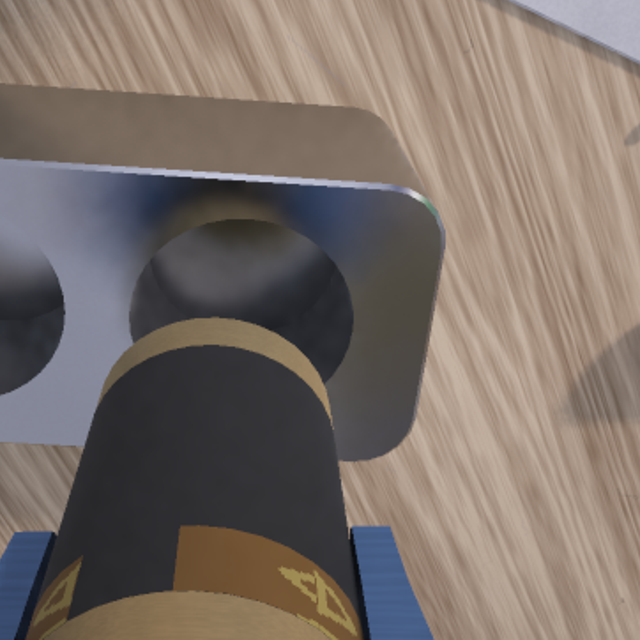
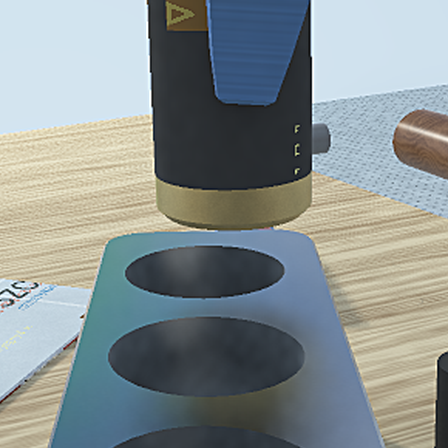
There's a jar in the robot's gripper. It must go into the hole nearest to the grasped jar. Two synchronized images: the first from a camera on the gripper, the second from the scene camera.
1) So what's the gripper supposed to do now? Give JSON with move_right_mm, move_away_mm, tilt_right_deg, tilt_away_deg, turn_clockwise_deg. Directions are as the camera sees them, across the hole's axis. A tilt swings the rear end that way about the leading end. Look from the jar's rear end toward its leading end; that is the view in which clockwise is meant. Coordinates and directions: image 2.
{"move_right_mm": -7.2, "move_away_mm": 3.4, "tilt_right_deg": 0, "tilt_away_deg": 0, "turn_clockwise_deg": 0}
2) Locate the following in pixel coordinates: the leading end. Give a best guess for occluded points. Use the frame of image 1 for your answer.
[214, 412]
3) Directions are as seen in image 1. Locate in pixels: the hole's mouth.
[241, 322]
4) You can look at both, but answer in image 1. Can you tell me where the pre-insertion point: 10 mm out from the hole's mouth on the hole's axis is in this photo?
[240, 353]
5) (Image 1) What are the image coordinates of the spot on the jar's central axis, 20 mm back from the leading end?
[208, 501]
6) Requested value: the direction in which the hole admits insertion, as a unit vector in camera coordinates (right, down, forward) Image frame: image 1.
[0.00, -0.37, 0.93]
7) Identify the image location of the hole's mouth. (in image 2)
[203, 270]
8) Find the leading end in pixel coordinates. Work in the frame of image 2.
[233, 210]
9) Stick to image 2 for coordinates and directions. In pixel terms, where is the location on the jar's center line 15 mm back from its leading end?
[231, 147]
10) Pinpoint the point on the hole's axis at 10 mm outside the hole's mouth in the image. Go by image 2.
[202, 230]
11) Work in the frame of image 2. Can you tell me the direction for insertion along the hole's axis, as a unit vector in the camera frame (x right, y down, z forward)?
[0.07, 0.96, 0.26]
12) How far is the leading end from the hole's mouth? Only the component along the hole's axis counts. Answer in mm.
15.7 mm
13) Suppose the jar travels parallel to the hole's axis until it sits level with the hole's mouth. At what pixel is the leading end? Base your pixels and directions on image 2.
[234, 274]
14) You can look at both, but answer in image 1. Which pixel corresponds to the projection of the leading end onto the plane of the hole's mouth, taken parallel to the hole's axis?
[218, 358]
